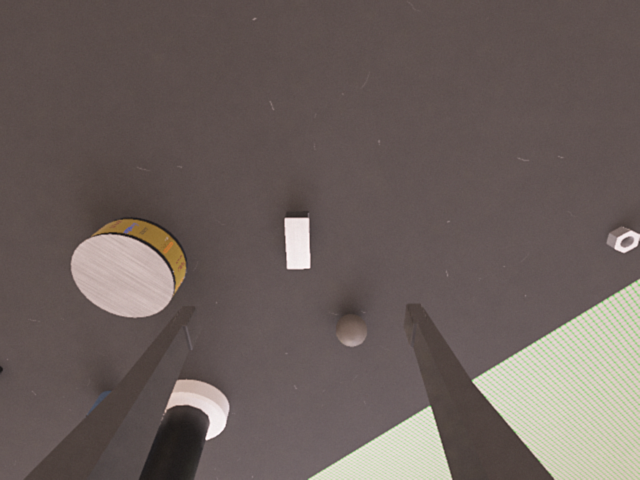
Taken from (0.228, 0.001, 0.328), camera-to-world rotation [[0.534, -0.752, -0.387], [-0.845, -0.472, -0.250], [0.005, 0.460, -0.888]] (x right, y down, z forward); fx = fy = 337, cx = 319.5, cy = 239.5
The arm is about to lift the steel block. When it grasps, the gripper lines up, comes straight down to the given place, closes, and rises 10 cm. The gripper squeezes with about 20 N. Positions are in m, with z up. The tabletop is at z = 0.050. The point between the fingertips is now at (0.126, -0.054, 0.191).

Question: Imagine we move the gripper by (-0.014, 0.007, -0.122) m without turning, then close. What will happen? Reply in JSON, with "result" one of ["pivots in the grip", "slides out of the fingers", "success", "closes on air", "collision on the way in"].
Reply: {"result": "closes on air"}
